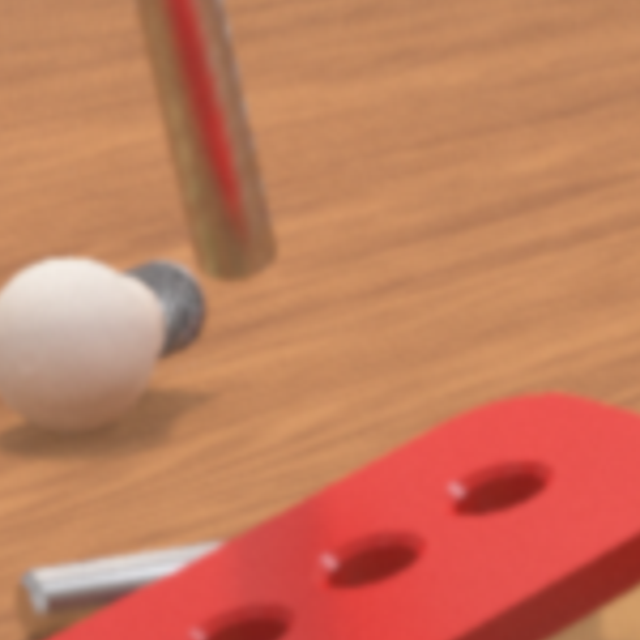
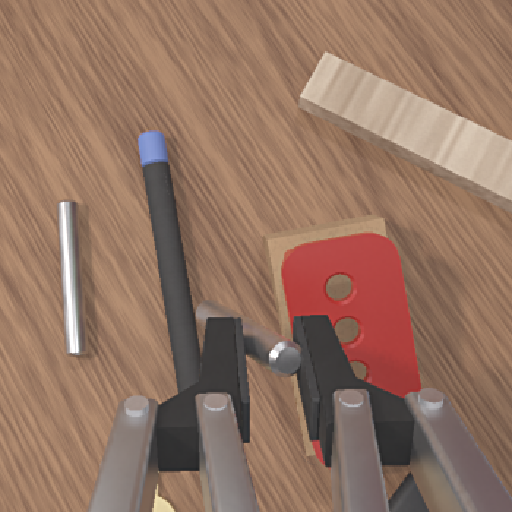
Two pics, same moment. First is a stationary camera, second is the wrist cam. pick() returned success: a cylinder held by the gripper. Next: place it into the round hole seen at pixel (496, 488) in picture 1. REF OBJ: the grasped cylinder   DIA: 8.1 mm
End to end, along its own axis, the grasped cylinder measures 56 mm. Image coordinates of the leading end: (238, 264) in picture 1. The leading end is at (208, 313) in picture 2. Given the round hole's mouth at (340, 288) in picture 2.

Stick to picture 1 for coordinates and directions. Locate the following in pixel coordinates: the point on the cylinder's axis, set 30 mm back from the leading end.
(180, 5)
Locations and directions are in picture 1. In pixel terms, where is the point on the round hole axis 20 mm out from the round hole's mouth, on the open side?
(425, 280)
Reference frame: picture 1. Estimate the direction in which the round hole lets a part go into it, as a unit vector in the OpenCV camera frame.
[0.34, 0.92, 0.20]
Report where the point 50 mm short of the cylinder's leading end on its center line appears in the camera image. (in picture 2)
(278, 354)
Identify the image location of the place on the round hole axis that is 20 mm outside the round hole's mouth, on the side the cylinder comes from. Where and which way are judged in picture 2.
(353, 301)
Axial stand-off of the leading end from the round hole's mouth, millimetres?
13.8 mm
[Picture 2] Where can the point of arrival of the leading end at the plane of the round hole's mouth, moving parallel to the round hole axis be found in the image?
(207, 303)
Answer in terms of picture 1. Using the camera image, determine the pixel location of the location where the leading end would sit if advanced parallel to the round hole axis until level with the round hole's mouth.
(283, 391)
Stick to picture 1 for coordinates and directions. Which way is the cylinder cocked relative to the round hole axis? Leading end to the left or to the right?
Left
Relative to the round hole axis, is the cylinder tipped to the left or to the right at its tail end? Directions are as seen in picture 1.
Right
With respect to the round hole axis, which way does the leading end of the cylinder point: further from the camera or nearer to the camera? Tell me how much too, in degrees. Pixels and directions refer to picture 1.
Further, 17°
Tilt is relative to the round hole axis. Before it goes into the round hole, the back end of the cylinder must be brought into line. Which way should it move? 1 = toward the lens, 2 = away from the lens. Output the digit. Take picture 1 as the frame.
2
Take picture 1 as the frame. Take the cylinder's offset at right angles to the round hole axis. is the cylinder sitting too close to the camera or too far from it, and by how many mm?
too far from the camera, 37.5 mm
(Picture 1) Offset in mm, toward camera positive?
-37.5 mm
